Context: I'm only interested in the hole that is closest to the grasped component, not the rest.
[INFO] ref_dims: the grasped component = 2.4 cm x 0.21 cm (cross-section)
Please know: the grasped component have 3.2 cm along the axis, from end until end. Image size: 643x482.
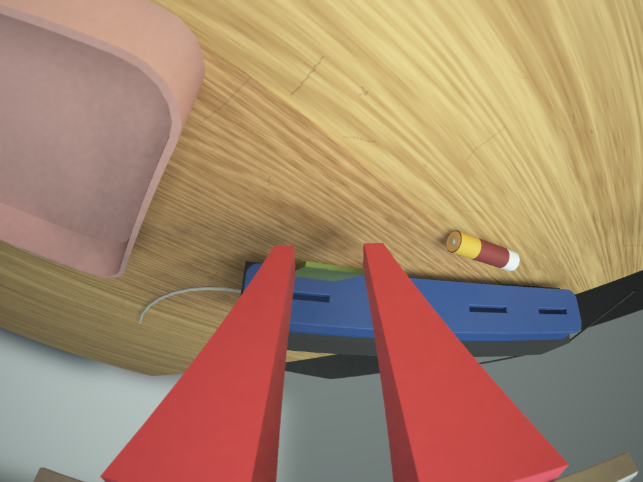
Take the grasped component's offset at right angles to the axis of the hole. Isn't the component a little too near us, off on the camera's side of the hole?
No

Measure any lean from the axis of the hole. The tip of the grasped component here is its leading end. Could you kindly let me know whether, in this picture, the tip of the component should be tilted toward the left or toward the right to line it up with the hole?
The tip should be tilted toward the right.

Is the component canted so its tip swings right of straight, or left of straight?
Left

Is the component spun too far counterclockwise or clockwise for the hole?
Counterclockwise

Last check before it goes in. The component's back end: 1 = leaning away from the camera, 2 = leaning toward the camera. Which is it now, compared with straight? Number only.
2

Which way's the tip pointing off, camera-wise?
Away from the camera.
